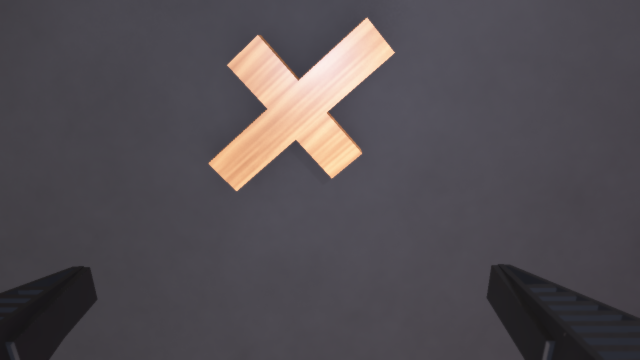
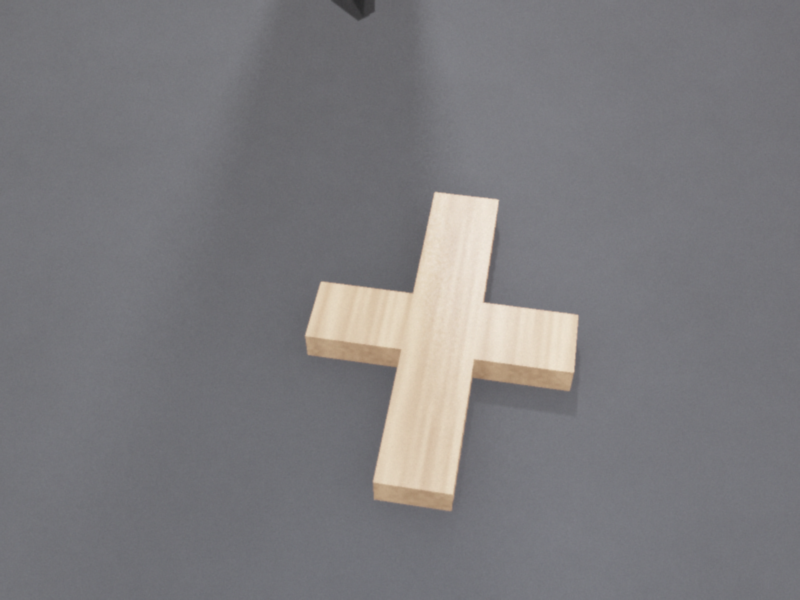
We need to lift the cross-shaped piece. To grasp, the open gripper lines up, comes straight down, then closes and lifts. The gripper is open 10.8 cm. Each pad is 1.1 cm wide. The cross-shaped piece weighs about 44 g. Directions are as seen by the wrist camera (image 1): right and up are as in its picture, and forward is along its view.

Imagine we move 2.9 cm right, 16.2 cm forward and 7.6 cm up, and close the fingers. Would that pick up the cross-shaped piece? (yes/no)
no

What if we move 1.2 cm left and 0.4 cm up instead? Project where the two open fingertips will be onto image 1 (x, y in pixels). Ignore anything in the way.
(49, 269) and (442, 267)

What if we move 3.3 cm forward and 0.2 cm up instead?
(145, 253) and (449, 252)
